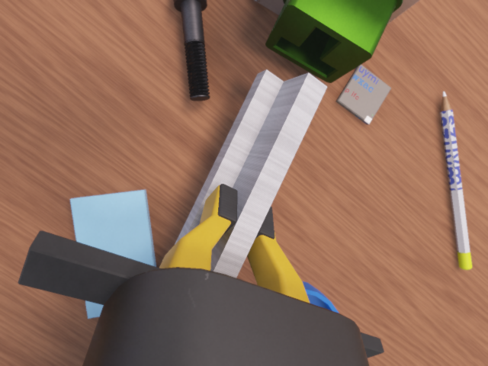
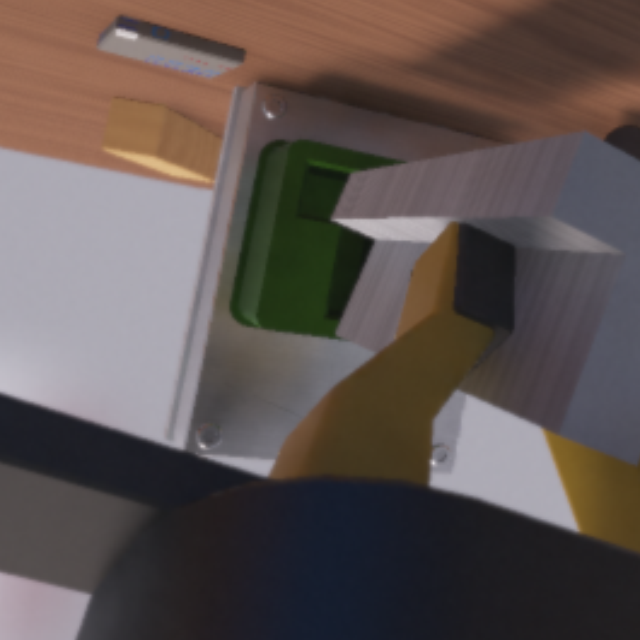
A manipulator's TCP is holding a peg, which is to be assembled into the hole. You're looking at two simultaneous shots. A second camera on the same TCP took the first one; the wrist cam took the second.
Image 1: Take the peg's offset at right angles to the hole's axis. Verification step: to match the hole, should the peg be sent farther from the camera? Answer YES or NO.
YES
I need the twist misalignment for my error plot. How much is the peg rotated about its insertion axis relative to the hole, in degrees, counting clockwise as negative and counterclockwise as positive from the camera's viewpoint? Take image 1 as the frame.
-13°
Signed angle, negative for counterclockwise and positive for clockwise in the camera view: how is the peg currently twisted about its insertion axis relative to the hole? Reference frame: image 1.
13°
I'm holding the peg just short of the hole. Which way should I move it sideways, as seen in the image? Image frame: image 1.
Left.
